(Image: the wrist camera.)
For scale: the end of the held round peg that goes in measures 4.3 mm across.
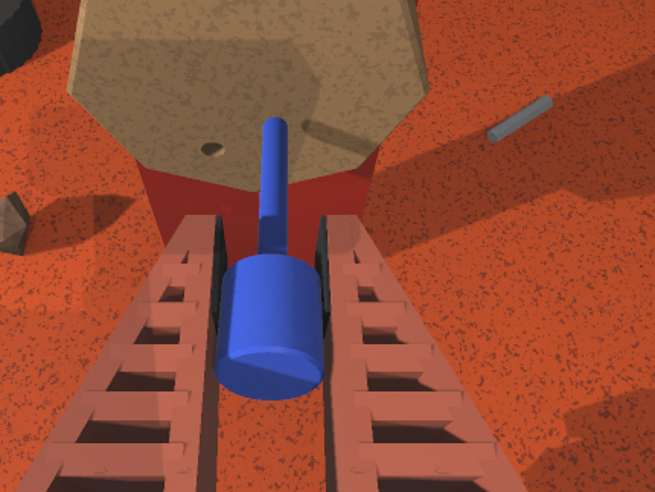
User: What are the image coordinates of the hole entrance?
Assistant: x=213, y=149

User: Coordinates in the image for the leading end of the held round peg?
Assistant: x=275, y=125

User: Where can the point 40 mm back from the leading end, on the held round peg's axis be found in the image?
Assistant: x=270, y=320

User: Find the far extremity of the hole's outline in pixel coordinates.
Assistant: x=213, y=156

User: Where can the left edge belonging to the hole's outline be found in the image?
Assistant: x=201, y=149

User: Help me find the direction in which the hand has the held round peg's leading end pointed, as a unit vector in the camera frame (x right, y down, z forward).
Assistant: [0.02, -0.77, 0.64]

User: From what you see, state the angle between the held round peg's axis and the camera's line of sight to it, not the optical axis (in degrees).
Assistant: 38.8 degrees

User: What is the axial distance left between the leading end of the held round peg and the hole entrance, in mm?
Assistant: 3 mm

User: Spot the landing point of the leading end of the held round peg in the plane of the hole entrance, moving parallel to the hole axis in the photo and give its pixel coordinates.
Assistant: x=275, y=113

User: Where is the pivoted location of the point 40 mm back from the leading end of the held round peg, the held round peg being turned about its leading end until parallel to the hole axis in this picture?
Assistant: x=276, y=346

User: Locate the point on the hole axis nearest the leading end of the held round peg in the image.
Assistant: x=212, y=161

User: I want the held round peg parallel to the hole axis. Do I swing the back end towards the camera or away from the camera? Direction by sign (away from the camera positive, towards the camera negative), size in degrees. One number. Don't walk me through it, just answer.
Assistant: 11.7

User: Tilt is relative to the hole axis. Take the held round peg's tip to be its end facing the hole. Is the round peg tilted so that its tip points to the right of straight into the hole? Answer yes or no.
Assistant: yes

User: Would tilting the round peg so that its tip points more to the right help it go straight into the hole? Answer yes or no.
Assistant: no

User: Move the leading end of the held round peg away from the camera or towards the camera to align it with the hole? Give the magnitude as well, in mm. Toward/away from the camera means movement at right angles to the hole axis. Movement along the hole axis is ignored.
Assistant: Away, 11 mm

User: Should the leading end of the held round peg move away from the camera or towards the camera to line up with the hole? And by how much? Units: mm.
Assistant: Away, 11 mm
